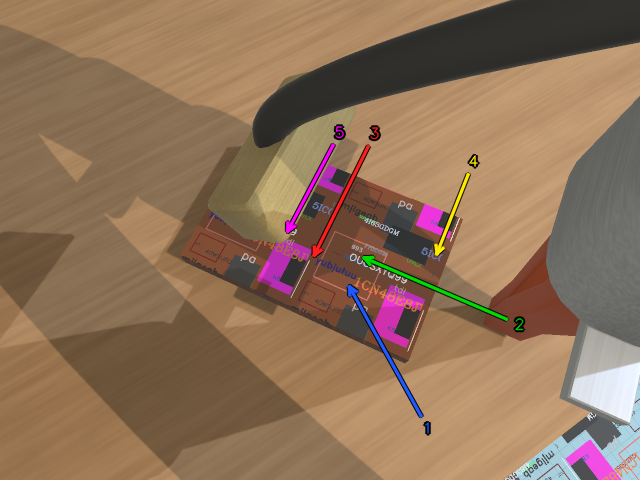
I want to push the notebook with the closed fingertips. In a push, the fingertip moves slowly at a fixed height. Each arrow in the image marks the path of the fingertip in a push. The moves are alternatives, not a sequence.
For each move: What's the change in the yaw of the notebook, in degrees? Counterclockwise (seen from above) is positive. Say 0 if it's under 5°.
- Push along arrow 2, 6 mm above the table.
0
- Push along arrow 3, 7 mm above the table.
0
